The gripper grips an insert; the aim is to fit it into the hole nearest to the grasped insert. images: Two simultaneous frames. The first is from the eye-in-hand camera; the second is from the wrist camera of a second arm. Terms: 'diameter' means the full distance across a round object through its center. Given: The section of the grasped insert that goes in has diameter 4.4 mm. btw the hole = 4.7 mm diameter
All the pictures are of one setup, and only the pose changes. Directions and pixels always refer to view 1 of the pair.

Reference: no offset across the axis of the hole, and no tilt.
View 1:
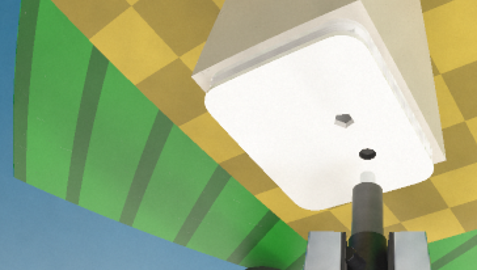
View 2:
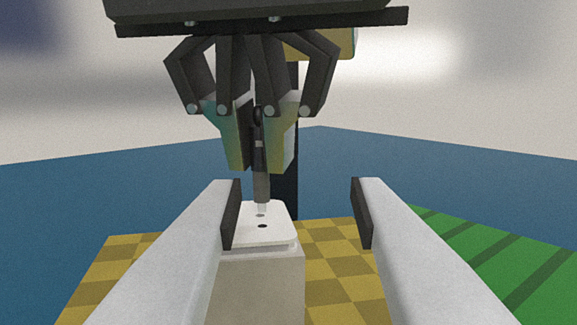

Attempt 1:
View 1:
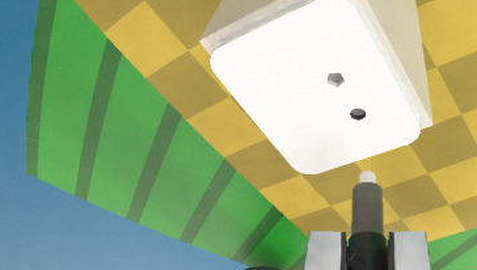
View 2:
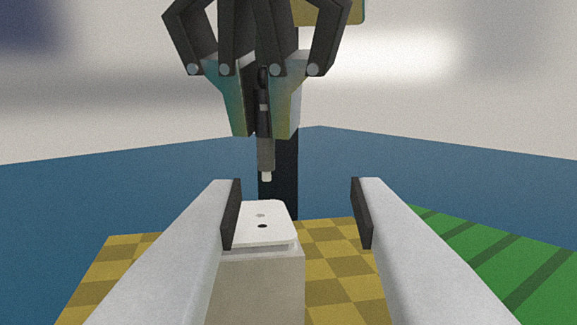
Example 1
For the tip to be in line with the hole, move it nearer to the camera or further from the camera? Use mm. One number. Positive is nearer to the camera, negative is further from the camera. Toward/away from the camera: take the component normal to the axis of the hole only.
1
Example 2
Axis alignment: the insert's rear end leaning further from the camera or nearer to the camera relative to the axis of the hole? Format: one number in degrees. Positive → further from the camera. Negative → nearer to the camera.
3
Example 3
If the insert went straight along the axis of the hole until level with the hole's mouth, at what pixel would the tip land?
[368, 117]
